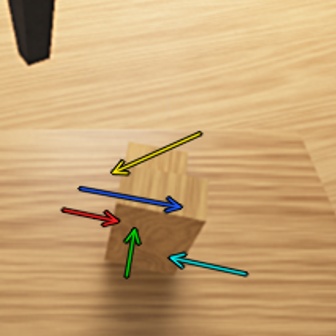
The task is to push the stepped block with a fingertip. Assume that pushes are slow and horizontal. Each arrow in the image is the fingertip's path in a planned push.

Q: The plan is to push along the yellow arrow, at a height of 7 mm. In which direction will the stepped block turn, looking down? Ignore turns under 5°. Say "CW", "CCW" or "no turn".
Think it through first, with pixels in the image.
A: The push goes from [199, 133] to [113, 172].
In the image, it goes mostly left.
The center of mass is at [151, 213]. Projected to the push's height, it's at [145, 229].
The push's line passes above the center of mass.
Pushing left, above the center of mass, turns it counterclockwise.
Answer: CCW
